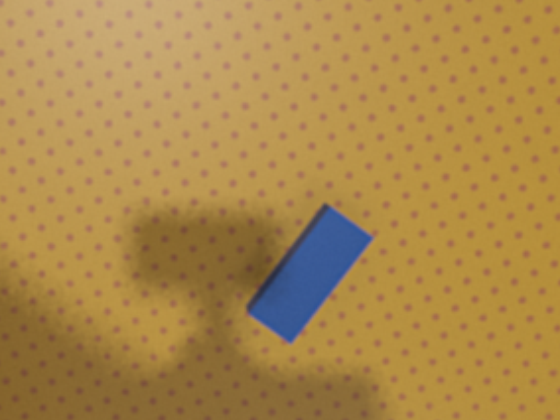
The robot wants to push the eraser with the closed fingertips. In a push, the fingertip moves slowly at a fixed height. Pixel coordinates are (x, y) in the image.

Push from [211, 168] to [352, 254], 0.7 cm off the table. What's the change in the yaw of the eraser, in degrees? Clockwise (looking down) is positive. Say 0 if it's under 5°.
52
